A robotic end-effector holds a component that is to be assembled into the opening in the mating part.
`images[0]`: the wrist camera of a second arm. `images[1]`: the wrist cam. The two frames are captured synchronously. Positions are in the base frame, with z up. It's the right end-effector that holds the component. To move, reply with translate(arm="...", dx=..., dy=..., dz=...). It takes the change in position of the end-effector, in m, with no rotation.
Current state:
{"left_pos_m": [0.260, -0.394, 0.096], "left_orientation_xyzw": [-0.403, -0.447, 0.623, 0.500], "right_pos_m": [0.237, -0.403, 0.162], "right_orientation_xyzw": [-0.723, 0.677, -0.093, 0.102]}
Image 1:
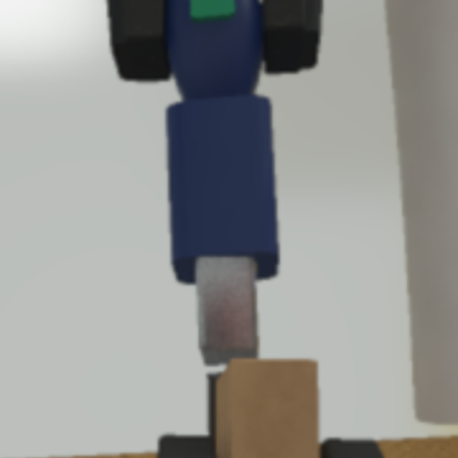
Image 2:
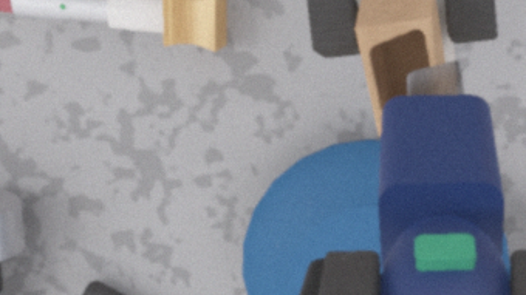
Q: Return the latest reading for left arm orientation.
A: [-0.403, -0.447, 0.623, 0.500]
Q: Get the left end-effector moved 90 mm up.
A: translate(arm="left", dx=0.000, dy=0.000, dz=0.090)
